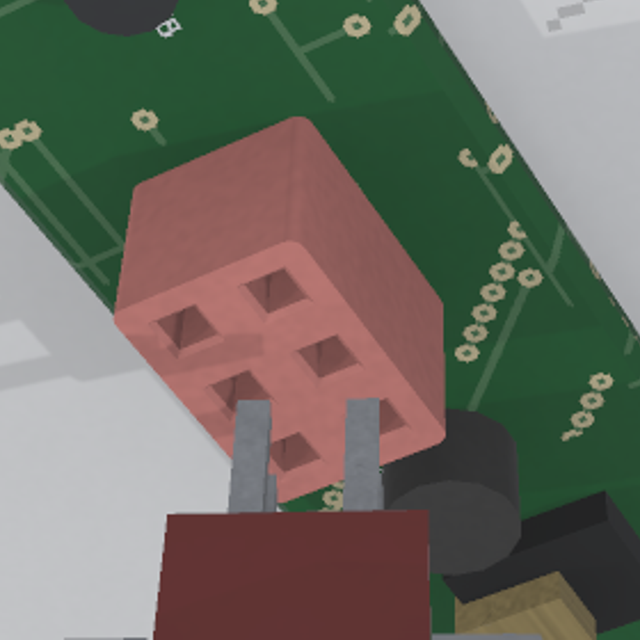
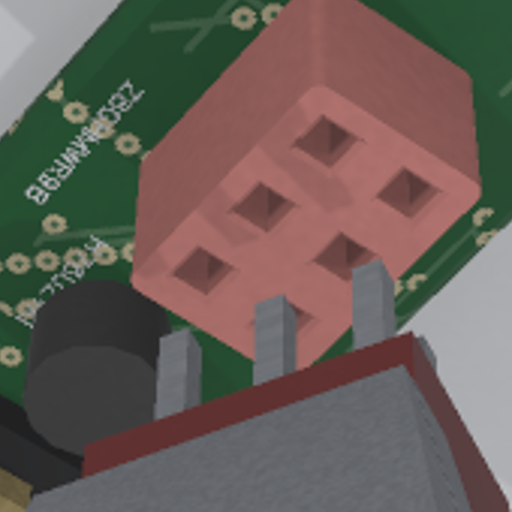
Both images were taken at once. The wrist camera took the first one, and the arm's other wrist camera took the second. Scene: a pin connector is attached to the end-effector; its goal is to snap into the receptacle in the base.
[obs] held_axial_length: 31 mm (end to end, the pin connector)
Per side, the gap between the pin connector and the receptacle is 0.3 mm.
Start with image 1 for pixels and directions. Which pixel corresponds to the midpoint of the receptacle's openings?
[283, 378]
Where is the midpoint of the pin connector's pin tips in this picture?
[313, 484]
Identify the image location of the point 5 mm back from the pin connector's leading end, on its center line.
[310, 565]
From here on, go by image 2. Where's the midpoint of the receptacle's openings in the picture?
[304, 237]
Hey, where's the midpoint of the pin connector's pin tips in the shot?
[298, 347]
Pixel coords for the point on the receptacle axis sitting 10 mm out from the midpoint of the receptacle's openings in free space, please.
[304, 368]
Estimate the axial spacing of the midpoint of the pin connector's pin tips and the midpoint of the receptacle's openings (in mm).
6.1 mm
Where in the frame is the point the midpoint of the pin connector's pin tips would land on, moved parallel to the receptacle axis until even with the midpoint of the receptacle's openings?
[298, 268]
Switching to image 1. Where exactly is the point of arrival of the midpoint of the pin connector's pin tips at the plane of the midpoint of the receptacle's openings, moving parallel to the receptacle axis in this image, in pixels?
[318, 393]
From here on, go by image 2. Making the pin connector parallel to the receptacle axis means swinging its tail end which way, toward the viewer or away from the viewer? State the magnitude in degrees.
0.0°
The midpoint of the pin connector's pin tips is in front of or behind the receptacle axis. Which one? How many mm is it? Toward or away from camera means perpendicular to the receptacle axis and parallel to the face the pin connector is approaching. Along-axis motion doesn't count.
behind, 2.0 mm
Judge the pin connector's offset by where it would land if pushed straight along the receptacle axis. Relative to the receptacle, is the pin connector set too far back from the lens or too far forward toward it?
Too far back from the lens, 2.0 mm.
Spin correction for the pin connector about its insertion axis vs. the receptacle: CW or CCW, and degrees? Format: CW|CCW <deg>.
CCW 27.5
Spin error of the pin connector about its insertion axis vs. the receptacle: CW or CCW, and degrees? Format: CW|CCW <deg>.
CW 27.5
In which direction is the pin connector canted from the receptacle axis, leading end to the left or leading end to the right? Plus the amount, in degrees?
0.0°
